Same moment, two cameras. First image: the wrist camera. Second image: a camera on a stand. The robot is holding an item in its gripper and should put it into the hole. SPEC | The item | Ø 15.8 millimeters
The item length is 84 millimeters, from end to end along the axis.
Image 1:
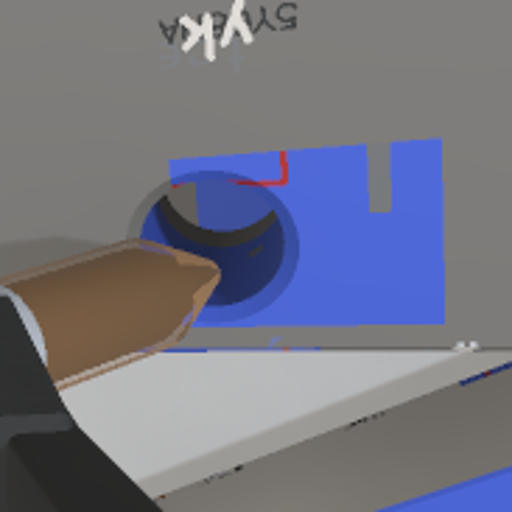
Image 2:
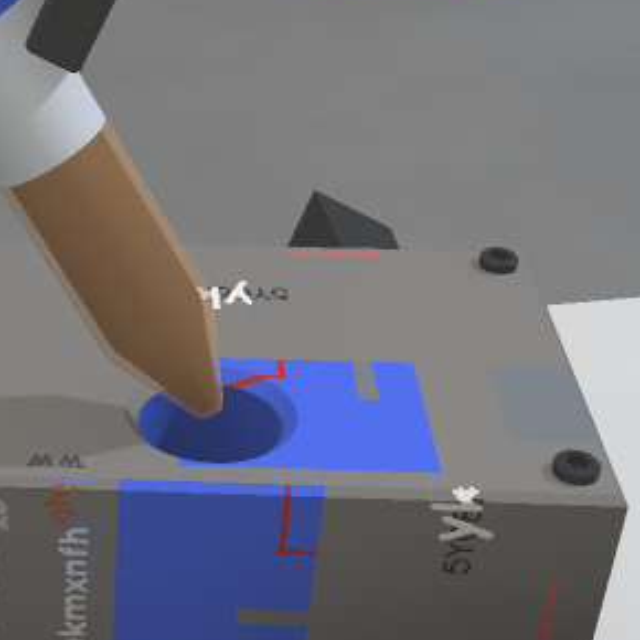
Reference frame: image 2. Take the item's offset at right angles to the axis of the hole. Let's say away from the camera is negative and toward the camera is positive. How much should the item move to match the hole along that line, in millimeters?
-3 mm
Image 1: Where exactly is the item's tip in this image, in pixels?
x=208, y=272
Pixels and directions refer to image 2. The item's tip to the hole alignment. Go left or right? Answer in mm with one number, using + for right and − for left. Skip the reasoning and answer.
0
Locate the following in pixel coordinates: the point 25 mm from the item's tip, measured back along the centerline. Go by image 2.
x=117, y=259
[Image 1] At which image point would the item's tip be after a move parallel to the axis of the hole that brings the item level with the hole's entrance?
x=209, y=267
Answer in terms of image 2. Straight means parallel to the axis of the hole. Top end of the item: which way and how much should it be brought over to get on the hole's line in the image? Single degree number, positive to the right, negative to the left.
32°
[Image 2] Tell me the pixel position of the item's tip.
x=210, y=409
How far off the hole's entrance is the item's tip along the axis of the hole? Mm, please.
2 mm
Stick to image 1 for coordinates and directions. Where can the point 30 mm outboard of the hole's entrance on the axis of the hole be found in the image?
x=195, y=329
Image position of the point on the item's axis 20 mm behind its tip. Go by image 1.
x=115, y=304
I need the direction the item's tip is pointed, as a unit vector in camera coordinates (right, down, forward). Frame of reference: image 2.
[0.53, 0.77, 0.35]
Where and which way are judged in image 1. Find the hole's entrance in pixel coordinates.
x=209, y=248
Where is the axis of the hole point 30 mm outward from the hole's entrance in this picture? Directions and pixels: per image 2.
x=225, y=215
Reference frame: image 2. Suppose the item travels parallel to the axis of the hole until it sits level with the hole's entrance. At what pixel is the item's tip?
x=209, y=424
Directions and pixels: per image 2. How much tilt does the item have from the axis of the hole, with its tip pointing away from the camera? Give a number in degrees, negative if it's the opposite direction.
-4
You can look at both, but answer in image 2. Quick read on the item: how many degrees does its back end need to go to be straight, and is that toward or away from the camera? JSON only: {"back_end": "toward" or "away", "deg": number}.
{"back_end": "toward", "deg": 4}
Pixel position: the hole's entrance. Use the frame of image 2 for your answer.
x=210, y=412
